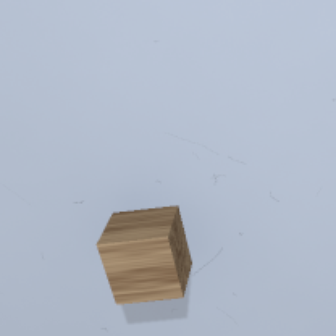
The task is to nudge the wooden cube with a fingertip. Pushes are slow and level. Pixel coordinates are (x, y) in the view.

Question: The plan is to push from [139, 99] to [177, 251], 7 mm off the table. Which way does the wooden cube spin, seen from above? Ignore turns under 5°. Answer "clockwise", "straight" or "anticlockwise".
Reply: clockwise
